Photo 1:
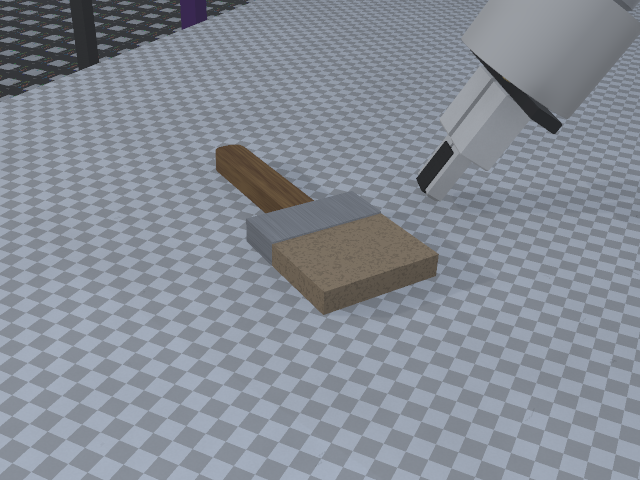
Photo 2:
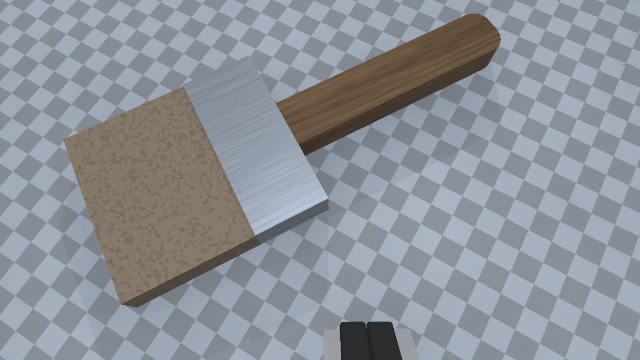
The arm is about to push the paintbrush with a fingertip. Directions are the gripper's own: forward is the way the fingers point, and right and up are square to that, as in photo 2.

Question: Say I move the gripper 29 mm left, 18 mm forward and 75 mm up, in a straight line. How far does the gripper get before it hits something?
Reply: All the way
